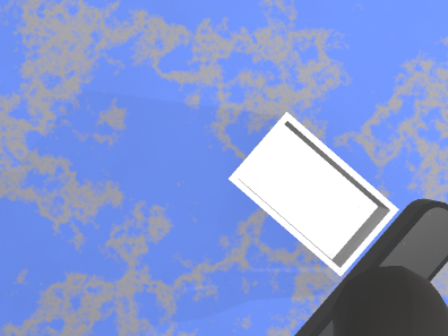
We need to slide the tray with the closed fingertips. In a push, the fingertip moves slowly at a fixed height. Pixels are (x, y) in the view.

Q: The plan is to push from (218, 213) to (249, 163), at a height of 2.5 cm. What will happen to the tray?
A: It slides, and turns clockwise by about 25° (seen from above).
